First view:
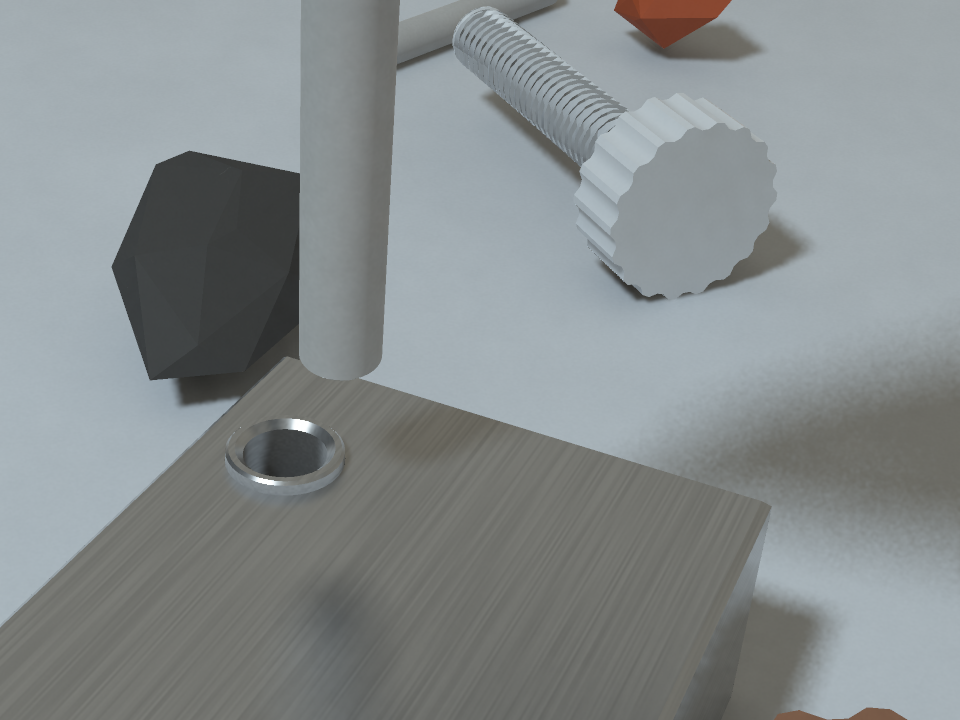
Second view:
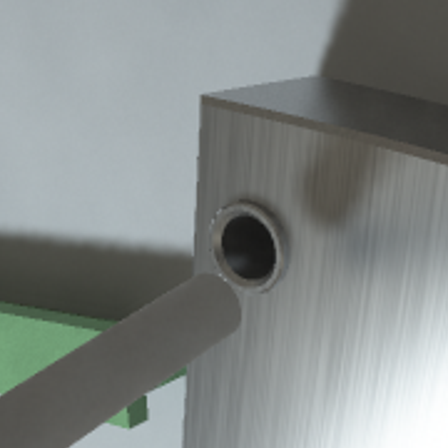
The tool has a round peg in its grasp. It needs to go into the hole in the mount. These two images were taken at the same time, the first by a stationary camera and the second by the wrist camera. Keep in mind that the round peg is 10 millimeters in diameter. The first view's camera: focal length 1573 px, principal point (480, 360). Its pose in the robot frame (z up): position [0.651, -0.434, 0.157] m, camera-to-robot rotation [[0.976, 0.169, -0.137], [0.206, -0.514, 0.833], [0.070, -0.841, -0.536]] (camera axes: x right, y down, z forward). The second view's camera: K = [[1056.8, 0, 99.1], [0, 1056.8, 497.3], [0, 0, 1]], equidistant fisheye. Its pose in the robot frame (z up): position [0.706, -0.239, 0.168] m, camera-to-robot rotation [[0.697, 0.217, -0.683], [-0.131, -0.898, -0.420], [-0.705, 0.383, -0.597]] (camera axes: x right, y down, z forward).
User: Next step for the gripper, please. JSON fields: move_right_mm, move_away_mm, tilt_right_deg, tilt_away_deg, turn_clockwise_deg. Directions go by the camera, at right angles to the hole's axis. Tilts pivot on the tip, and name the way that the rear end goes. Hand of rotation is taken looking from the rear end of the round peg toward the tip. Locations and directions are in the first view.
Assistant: {"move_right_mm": -6.7, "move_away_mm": 5.7, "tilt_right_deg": 0, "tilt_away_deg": 8, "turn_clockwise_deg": 0}
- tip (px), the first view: (340, 357)
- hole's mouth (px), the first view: (285, 447)
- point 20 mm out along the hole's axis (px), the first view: (285, 314)
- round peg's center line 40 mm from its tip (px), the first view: (348, 64)
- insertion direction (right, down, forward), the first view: [-0.07, 0.84, 0.54]
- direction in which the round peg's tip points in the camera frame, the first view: [-0.08, 0.76, 0.64]
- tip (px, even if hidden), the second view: (215, 303)
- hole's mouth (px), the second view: (243, 249)
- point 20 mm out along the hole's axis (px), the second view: (161, 279)
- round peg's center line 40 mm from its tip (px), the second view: (22, 430)
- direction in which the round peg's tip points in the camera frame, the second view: [0.66, -0.50, 0.56]
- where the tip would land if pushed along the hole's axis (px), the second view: (286, 274)
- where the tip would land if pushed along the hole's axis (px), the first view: (337, 474)
